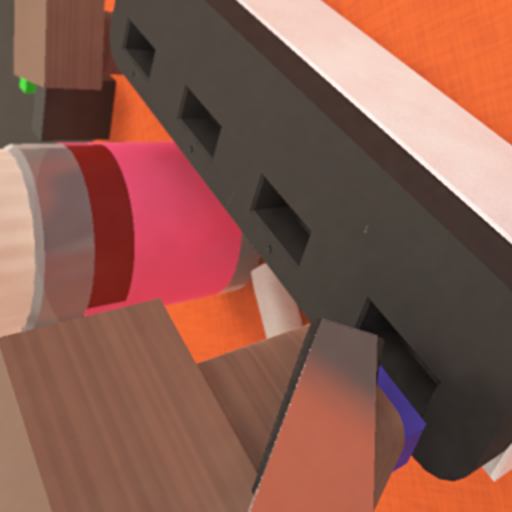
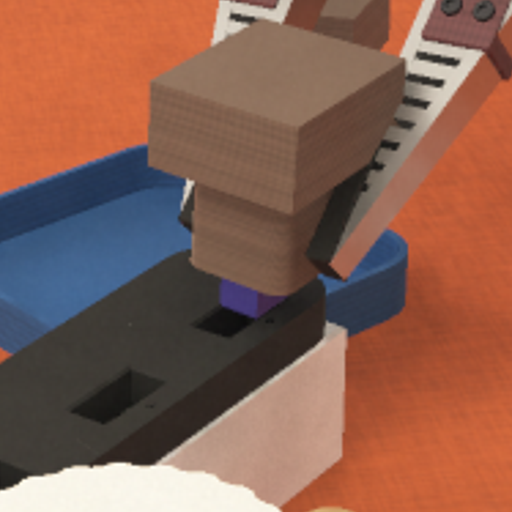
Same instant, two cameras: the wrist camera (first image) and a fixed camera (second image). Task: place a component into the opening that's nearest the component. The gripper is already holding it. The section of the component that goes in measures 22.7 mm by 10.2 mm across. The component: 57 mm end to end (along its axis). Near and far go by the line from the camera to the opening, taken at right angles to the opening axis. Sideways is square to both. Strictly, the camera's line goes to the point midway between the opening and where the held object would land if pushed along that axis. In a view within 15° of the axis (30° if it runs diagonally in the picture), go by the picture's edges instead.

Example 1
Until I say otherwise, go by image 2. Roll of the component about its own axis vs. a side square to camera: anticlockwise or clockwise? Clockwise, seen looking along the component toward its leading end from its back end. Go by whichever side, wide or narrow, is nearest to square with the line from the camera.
clockwise
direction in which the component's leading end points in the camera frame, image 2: [0.03, 0.80, 0.59]
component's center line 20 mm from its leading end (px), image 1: (293, 441)
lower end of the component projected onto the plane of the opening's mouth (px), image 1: (399, 391)
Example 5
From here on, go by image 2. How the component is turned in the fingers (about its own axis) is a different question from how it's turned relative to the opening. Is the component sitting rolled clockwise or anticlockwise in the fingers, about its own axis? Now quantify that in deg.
0°
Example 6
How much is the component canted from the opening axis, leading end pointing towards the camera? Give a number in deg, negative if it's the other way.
-3
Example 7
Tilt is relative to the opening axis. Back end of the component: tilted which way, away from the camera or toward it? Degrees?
Toward the camera, 3°
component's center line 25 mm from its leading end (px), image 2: (271, 199)
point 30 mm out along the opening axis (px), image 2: (238, 195)
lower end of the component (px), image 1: (385, 397)
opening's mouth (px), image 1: (392, 358)
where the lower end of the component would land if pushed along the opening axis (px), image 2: (265, 308)
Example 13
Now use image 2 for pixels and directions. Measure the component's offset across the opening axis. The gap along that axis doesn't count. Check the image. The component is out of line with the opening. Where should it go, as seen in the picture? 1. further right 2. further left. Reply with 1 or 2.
2
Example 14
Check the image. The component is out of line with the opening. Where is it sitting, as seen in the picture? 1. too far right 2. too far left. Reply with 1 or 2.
1
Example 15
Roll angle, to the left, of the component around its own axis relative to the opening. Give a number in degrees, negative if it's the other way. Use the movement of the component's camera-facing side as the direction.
0
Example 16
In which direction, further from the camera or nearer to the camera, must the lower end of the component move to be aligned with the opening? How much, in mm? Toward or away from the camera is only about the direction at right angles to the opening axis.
2 mm nearer
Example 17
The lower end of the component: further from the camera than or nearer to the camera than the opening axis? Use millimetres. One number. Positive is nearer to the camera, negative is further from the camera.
-2
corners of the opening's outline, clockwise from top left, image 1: (368, 301), (437, 381), (417, 419), (352, 338)
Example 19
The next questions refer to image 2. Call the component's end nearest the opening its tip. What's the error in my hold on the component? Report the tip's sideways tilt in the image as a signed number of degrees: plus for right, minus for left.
-3°
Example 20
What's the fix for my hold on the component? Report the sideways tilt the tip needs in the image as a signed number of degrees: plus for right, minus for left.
3°
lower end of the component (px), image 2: (265, 294)
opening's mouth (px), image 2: (238, 311)
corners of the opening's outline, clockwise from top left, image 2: (192, 325), (248, 287), (284, 298), (229, 336)
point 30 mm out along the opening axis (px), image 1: (255, 412)
